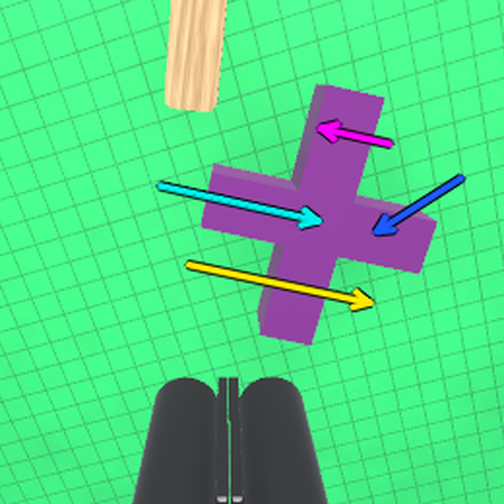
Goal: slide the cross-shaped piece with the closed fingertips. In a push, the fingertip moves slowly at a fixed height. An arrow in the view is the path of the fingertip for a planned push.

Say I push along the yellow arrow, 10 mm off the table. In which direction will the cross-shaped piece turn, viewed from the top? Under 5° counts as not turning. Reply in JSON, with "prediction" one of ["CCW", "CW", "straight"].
{"prediction": "CCW"}
